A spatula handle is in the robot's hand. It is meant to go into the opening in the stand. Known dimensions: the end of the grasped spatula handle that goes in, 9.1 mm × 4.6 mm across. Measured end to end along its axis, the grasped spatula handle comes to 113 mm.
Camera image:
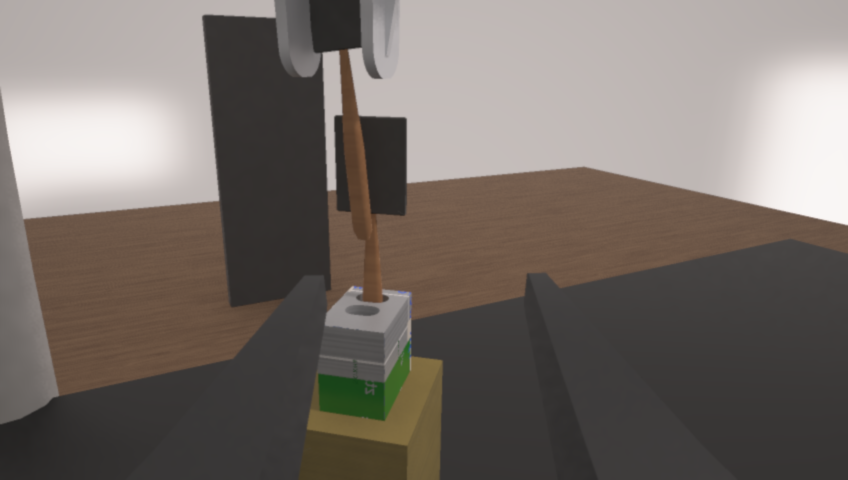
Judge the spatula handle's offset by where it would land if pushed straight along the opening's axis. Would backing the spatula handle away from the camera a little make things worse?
Yes

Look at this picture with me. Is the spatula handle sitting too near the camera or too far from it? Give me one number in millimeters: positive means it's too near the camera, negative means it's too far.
-3.3 mm

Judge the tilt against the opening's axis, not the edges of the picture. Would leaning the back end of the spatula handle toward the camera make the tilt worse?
No

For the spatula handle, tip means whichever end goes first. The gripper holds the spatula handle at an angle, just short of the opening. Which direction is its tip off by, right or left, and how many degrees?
Right, 5 degrees

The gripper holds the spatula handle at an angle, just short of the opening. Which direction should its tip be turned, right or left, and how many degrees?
Left, 5 degrees

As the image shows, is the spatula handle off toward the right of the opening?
Yes

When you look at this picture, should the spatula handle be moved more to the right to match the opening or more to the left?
left
